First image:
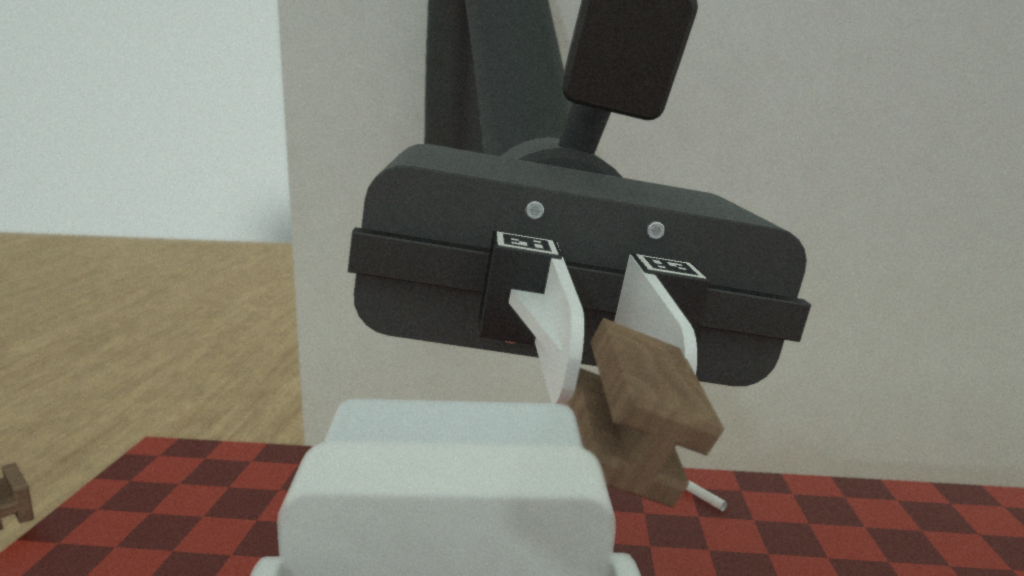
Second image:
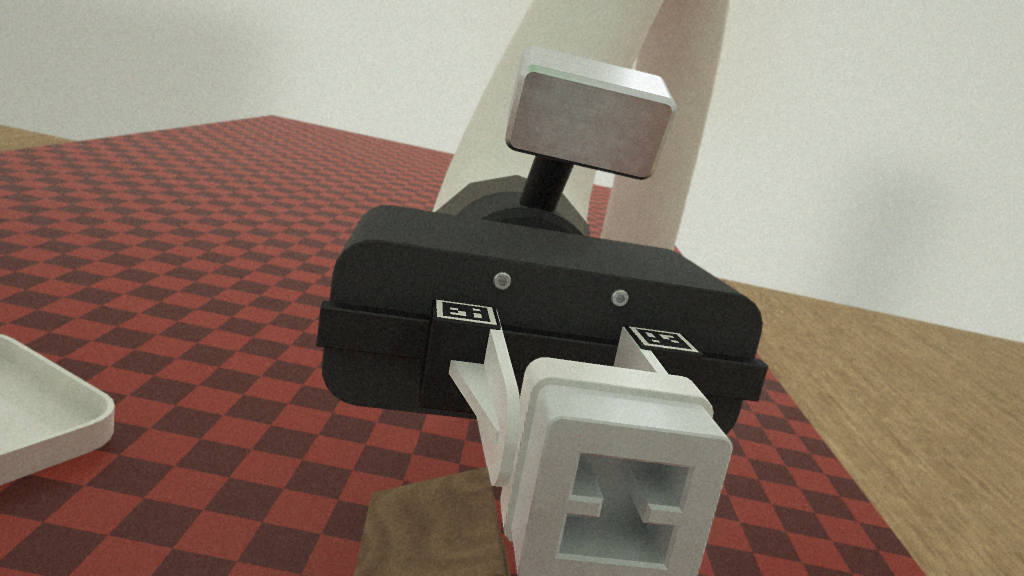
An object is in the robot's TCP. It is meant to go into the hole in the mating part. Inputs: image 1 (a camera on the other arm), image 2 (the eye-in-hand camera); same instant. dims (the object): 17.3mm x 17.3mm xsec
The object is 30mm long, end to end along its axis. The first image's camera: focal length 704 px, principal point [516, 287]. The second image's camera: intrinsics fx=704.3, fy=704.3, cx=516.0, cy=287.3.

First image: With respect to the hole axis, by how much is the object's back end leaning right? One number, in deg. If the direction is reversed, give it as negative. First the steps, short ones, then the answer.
Tip at [653, 457]
20 mm back along its center line: [630, 392]
If it were straight, that would be at [629, 399]
The difference has a component of 2.0 px right
At about 5.32 px/mm, that's 2.0 / 5.32 = 0.4 mm
Its back end leans asin(0.4 / 20) = 1° that way, so its tip points left
So: 1
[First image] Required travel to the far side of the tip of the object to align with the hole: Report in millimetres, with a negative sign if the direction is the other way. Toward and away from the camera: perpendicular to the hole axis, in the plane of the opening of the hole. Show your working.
The first image: tip at [653, 457], hole at [454, 501]
The second image: tip at [442, 528], hole at [624, 512]
Let g be the gap along the axis, d the offset away from the first image's camera, and s the offset to the right in the first image
s ≈ 31.1 mm
In the first image it looks 8.2 mm out along the axis: 0.58 g - 0.79 d + 0.21 s = 8.2
In the second image it looks -7.7 mm out along the axis: 0.58 g + 0.58 d - 0.57 s = -7.7
Solving: g = 11.2 mm, d = 6.1 mm
So: -6.1
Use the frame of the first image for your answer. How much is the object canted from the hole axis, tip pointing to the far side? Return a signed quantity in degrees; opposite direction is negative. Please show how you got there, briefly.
Tip at [653, 457]
20 mm back along its center line: [630, 392]
If it were straight, that would be at [629, 399]
The difference has a component of 7.7 px to the near side
At about 4.74 px/mm, that's 7.7 / 4.74 = 1.6 mm
Its back end leans asin(1.6 / 20) = 5° that way, so its tip points to the far side
So: 5
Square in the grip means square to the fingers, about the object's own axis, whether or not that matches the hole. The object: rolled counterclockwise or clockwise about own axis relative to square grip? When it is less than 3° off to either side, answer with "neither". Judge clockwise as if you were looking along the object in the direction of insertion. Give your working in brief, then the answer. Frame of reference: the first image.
Across its tip, its midline runs from [612, 442] to [694, 471]
Square in the fingers, that would run from [608, 451] to [698, 463]
So it's rolled about 14° counterclockwise
So: Counterclockwise
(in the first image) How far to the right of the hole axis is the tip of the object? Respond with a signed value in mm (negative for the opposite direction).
31.1
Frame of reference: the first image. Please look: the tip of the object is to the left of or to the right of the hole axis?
Right
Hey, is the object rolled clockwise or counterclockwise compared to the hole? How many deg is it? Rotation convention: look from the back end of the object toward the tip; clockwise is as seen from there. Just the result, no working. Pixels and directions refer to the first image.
21° counterclockwise
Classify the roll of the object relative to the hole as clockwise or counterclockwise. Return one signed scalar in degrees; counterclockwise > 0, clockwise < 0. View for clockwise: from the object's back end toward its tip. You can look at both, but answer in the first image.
21
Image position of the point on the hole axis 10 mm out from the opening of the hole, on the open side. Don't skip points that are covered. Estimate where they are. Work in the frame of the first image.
[457, 463]
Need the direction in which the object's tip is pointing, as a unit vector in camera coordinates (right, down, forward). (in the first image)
[0.04, 0.39, -0.92]
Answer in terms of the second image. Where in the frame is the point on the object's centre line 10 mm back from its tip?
[442, 565]
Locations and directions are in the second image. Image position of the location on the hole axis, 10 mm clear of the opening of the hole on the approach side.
[638, 548]
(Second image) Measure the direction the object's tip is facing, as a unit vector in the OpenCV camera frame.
[-0.10, -0.18, 0.98]
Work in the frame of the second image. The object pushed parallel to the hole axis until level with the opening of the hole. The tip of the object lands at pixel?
[443, 487]
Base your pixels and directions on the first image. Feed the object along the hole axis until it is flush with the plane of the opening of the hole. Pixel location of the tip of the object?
[671, 500]
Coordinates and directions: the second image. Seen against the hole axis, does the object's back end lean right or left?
Right
